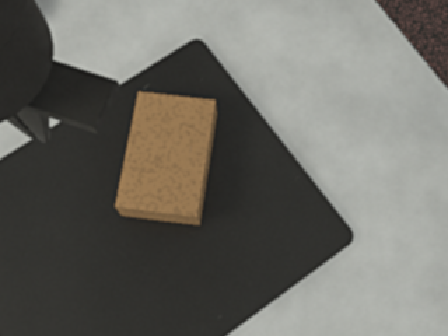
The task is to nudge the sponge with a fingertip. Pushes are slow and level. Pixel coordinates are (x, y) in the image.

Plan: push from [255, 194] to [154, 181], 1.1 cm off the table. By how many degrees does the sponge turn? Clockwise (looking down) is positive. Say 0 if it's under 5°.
37

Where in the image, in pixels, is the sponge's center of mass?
[168, 157]

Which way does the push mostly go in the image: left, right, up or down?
left
